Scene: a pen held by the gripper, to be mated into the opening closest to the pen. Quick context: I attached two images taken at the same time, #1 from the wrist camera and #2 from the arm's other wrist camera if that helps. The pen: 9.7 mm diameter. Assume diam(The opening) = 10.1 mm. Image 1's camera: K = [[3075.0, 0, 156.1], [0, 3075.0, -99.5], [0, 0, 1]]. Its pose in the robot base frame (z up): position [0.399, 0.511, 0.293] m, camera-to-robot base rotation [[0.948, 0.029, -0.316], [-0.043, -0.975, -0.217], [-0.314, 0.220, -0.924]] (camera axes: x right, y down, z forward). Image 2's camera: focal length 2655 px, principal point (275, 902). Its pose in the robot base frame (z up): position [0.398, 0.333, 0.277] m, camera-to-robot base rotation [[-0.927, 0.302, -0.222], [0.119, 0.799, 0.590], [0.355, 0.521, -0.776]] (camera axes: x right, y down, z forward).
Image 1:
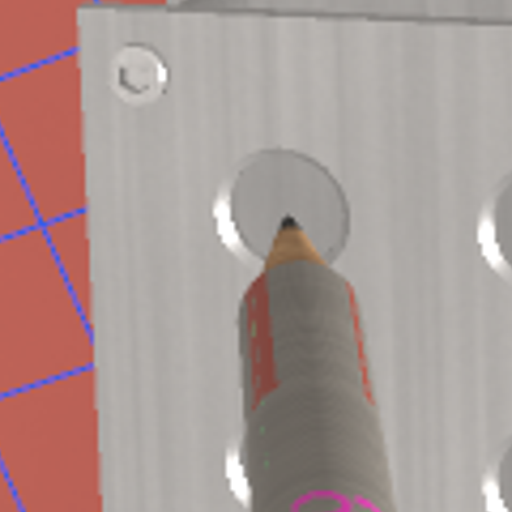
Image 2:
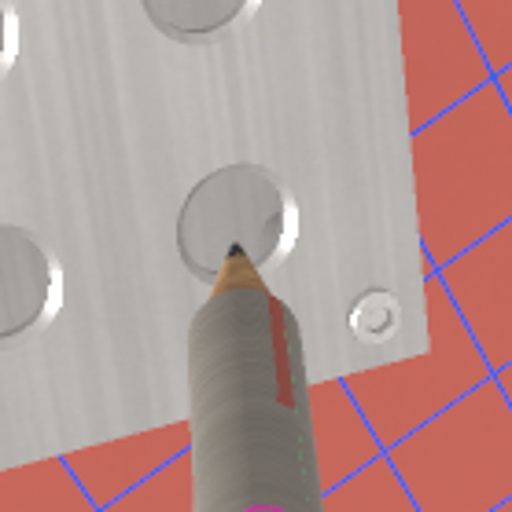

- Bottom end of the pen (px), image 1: (288, 221)
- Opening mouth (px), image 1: (282, 214)
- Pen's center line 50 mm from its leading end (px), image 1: (318, 472)
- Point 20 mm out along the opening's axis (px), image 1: (212, 294)
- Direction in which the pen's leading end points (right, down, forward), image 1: [0.00, -0.24, 0.97]
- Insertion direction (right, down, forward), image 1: [0.31, -0.22, 0.92]
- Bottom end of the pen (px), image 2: (235, 248)
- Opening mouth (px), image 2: (237, 226)
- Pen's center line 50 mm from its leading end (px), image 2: (256, 485)
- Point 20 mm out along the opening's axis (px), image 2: (317, 300)
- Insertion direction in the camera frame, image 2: [-0.36, -0.52, 0.78]
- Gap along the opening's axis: 3.2 mm
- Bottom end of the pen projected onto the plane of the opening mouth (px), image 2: (223, 236)
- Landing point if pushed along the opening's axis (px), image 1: (298, 209)

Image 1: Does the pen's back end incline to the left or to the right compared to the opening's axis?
Right

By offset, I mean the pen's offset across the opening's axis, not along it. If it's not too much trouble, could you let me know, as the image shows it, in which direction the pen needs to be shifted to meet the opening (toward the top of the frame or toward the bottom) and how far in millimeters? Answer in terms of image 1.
Toward the bottom of the frame, 0.7 mm

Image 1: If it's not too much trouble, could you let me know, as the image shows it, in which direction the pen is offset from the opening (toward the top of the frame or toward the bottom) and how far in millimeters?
Toward the top of the frame, 0.7 mm

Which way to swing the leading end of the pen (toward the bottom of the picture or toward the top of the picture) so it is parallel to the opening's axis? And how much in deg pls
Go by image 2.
Down, 1°
